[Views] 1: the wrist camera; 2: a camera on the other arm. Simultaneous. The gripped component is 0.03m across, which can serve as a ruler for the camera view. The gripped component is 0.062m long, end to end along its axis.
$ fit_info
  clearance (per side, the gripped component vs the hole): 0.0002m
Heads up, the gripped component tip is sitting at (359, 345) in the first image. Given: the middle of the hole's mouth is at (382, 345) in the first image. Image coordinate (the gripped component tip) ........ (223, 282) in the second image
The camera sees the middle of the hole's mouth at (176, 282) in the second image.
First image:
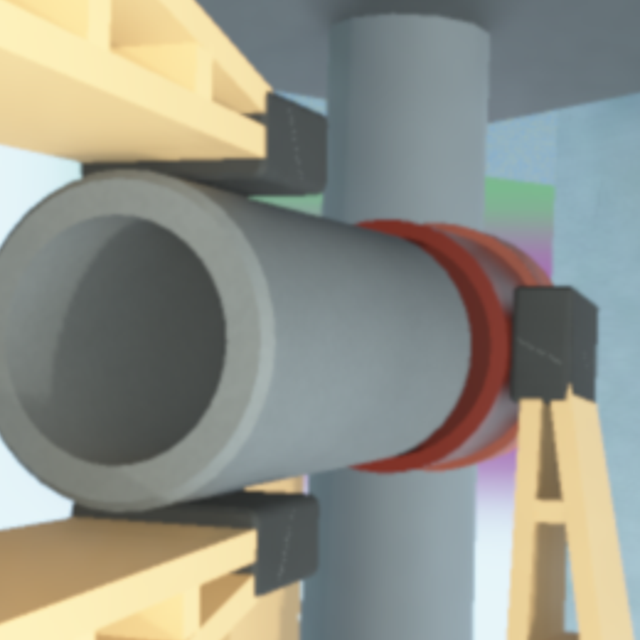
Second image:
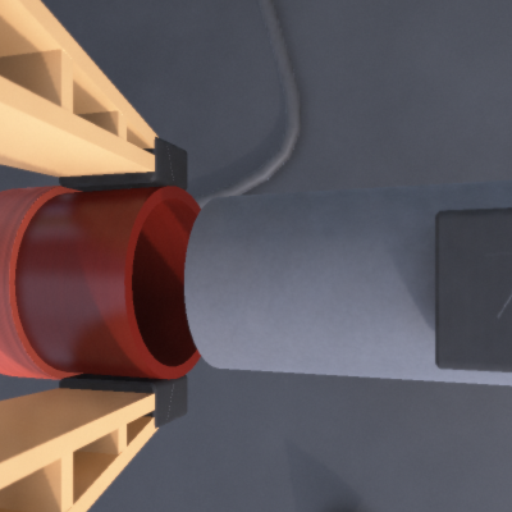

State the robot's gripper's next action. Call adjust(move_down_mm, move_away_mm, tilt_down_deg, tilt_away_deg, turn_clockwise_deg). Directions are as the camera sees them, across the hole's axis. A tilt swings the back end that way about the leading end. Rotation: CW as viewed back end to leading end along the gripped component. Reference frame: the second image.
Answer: adjust(0.0, 0.0, 0, 0, 0)
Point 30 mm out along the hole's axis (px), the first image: (297, 344)
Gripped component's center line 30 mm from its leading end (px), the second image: (397, 282)
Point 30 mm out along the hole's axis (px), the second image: (338, 282)
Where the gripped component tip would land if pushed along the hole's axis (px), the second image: (176, 282)
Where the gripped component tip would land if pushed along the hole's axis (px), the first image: (382, 345)

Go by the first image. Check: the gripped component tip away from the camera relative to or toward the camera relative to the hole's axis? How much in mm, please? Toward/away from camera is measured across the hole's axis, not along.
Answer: 0.0 mm
